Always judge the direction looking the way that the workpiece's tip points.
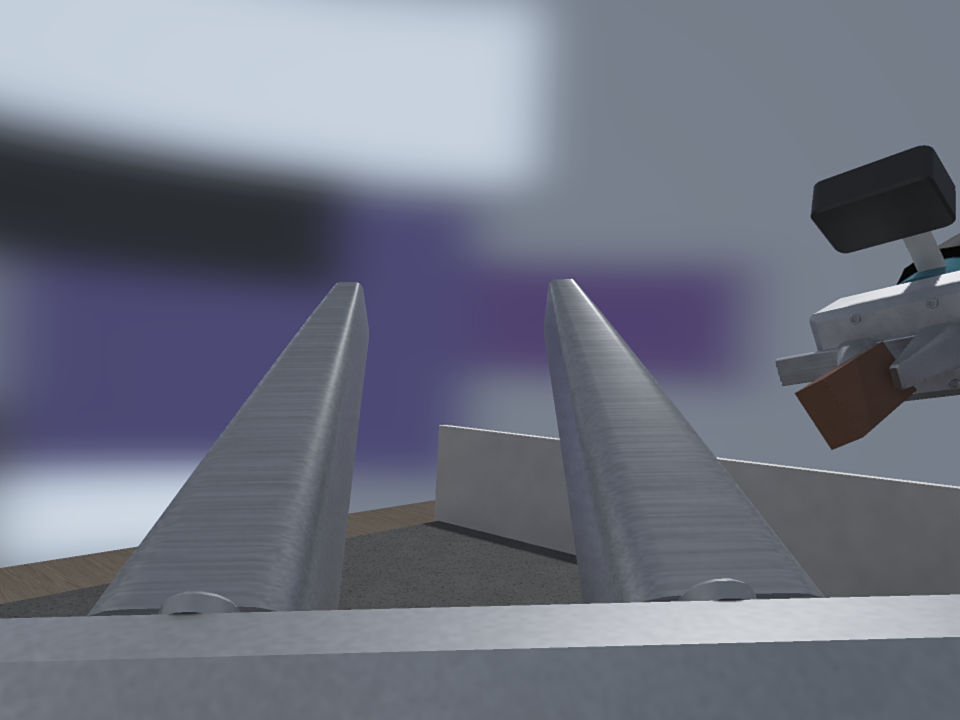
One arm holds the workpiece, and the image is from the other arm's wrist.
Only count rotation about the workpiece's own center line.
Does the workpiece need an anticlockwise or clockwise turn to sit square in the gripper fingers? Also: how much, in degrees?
anticlockwise, 18 degrees

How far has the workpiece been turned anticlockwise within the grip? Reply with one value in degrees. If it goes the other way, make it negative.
-18
